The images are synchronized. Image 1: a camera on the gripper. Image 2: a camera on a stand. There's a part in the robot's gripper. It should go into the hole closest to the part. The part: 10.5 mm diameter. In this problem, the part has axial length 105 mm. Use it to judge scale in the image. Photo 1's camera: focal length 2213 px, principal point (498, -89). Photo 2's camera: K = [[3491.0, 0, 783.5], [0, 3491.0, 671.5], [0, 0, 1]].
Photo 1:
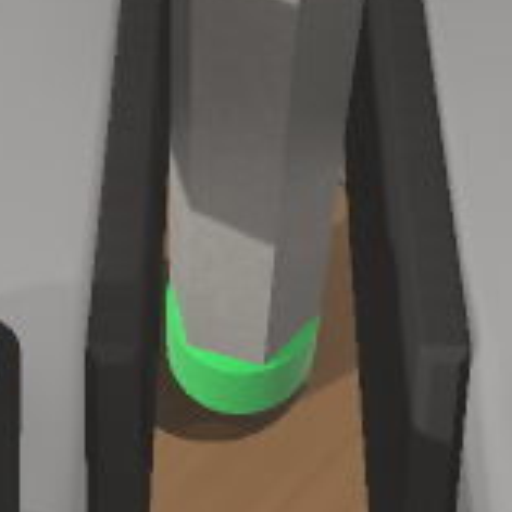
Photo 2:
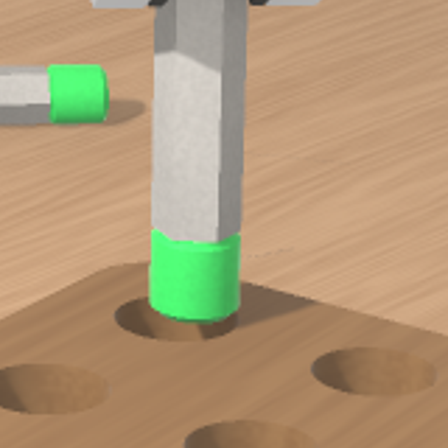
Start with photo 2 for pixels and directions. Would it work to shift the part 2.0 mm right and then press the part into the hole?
No. That move goes the wrong way. Move the part 2.0 mm left. Then guide it straight in.
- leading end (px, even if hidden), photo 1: (241, 347)
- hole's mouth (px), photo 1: (214, 342)
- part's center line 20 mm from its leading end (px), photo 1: (248, 239)
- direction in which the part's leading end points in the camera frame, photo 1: [-0.12, 0.52, 0.85]
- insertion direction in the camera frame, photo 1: [-0.12, 0.52, 0.85]
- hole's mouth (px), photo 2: (177, 317)
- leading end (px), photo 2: (194, 310)
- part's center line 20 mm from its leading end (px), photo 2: (198, 150)
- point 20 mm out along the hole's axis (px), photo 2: (180, 158)
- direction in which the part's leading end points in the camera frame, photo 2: [-0.10, 0.89, 0.45]
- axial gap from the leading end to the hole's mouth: 1.2 mm
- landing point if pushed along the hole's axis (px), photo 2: (194, 319)
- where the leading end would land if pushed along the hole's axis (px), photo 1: (240, 353)
